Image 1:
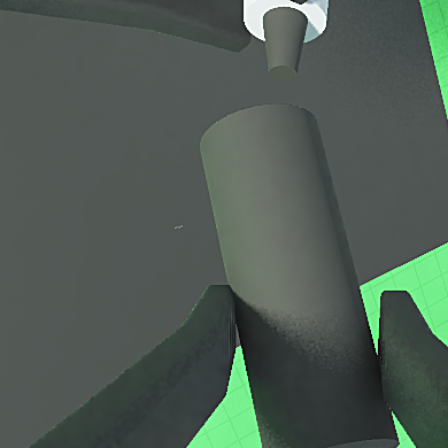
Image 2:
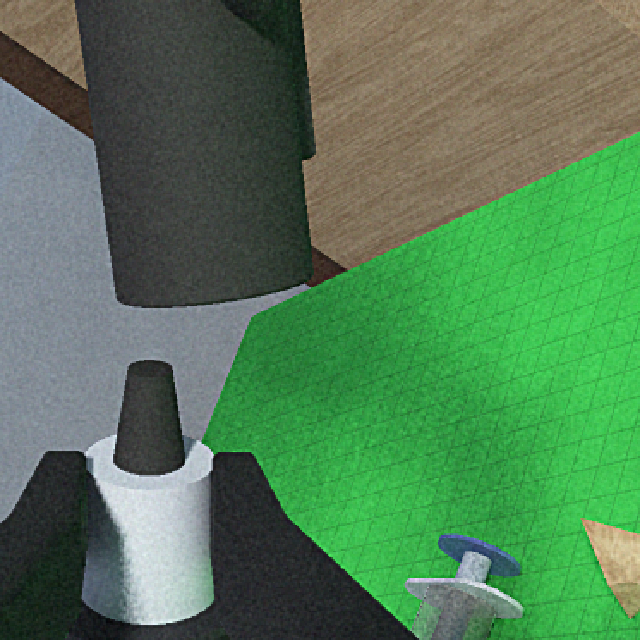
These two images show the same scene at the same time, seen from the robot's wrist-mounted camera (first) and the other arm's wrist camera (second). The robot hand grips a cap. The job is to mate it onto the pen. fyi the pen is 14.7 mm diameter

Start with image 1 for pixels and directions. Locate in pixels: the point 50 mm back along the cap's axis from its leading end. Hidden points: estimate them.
[329, 439]
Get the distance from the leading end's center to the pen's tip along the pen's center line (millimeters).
8 mm
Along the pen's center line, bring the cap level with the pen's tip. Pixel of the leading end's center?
[261, 90]
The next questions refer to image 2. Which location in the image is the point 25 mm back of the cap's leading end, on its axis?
[182, 19]
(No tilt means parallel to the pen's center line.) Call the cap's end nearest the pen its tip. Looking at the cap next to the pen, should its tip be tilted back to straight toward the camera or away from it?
Its tip should be tilted back away from the camera.
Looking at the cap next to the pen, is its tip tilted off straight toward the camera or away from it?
Its tip is tilted off toward the camera.
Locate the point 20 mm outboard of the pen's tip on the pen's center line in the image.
[151, 168]
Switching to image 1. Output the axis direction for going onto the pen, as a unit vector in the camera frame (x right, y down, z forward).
[0.03, -0.93, 0.36]
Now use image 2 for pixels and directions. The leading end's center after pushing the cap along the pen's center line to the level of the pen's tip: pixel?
[212, 367]
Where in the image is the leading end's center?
[215, 287]
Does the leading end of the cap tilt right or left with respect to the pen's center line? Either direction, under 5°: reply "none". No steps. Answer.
Right
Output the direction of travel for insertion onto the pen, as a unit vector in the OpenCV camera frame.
[-0.01, 0.90, 0.43]
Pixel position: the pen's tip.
[150, 368]
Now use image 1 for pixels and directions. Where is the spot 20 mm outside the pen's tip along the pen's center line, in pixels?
[277, 187]
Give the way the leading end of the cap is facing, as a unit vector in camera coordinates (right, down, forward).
[-0.22, -0.92, 0.34]
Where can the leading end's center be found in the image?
[258, 135]
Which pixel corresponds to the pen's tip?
[282, 73]
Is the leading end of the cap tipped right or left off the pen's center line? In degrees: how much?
Left, 14°
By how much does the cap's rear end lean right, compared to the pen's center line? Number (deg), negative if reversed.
14
